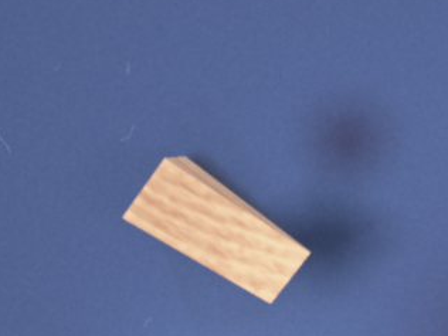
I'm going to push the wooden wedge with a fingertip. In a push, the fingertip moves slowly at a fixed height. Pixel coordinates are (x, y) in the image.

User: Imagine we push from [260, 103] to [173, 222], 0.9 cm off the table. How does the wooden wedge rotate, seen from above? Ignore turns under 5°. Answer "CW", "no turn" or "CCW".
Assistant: CCW
